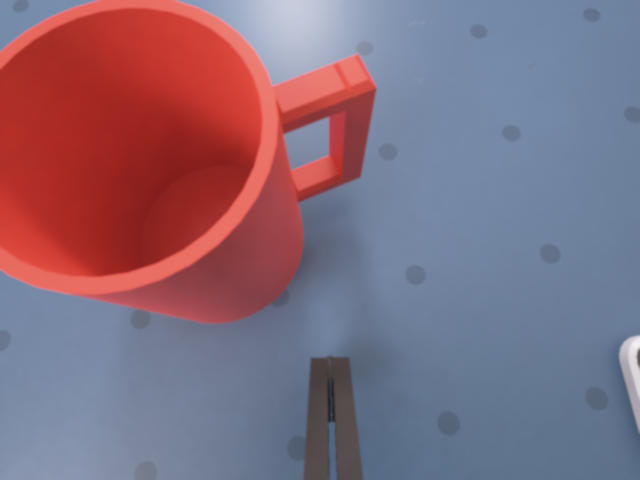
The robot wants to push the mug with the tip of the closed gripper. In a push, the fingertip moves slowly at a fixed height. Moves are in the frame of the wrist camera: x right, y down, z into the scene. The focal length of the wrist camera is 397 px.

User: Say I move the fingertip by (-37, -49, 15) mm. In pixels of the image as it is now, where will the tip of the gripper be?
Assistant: (241, 246)

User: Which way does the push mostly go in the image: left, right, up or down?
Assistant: up

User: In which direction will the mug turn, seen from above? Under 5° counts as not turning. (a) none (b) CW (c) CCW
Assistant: a

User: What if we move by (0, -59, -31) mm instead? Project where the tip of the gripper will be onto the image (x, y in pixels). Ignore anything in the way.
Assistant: (333, 214)

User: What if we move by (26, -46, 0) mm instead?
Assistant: (398, 256)
